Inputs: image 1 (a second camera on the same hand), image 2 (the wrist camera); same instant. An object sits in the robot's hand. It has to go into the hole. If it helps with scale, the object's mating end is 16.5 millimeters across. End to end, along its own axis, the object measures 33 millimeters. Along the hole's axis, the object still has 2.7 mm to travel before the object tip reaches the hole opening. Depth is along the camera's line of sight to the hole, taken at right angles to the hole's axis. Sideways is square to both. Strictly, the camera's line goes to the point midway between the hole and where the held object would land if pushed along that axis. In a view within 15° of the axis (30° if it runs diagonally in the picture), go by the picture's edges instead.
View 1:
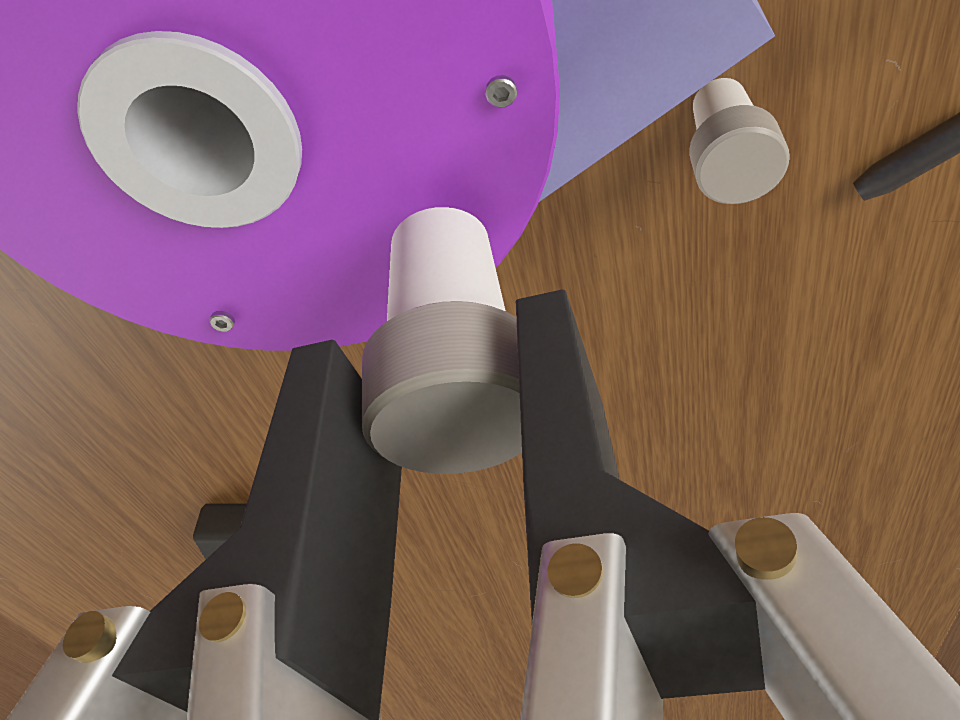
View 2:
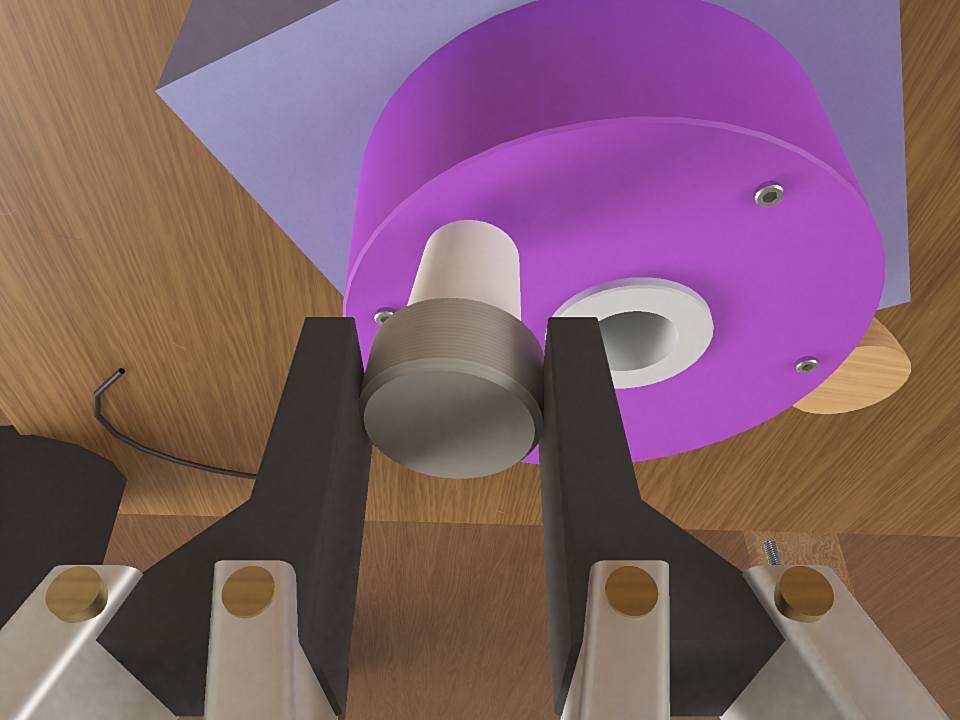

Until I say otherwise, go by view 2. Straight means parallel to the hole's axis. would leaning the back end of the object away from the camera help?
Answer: yes
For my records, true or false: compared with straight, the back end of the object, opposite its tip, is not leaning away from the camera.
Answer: True
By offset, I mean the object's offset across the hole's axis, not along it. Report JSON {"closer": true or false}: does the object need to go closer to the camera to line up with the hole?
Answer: {"closer": false}
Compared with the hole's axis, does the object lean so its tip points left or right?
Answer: Right
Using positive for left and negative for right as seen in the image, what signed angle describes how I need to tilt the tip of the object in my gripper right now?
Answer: 3.9°
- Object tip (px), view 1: (440, 244)
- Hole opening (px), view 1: (190, 144)
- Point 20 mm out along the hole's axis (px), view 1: (144, 236)
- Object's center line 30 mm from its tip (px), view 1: (454, 412)
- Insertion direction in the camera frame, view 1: [0.02, -0.74, 0.67]
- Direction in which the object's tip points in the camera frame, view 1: [-0.09, -0.79, 0.61]
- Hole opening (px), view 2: (629, 342)
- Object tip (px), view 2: (471, 258)
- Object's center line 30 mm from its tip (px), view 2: (451, 410)
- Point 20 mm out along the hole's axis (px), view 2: (644, 438)
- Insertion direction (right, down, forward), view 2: [-0.01, -0.80, 0.60]
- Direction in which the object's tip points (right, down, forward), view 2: [0.08, -0.72, 0.69]
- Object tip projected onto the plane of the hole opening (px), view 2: (471, 246)
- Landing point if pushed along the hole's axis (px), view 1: (441, 232)
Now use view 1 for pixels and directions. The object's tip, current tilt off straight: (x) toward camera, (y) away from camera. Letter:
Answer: x
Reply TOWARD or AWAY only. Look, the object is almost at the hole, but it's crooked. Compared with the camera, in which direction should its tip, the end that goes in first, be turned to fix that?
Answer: AWAY
